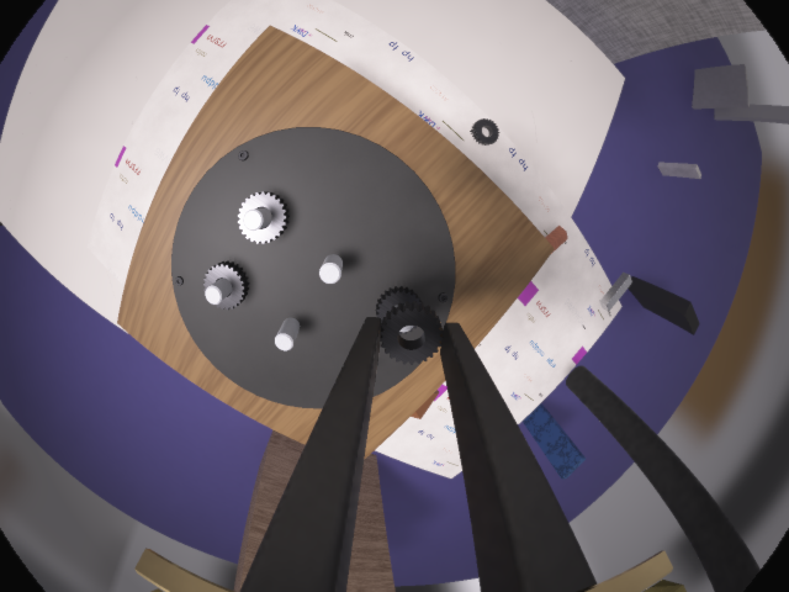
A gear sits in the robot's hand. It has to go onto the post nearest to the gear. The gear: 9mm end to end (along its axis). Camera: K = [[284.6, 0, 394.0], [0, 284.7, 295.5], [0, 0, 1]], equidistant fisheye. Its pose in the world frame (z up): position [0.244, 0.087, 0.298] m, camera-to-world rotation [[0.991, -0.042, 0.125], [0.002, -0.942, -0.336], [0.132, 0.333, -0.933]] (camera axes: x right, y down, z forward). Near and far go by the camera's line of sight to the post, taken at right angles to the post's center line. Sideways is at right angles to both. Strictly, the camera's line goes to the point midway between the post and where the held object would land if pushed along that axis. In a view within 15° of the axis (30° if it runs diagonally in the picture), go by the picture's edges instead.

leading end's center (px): [411, 328]
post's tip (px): [404, 323]
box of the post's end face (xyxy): [396, 316, 412, 331]
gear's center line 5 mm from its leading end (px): [411, 333]
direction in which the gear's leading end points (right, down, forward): [0.03, -0.33, 0.94]
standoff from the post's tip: 20 mm
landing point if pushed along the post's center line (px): [404, 312]
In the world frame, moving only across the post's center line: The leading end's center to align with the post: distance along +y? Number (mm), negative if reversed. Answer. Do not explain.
-7
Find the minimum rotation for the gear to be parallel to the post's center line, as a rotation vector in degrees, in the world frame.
[0, 9, 0]
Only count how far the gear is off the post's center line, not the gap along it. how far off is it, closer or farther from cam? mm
closer, 6 mm
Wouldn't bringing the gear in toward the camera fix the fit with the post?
No
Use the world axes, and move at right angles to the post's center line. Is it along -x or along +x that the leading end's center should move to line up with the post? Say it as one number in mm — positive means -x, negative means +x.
0
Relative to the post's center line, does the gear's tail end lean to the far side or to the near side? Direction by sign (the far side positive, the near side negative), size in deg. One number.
-4
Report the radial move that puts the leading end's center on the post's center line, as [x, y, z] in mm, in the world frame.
[0.4, -6.6, 0.0]
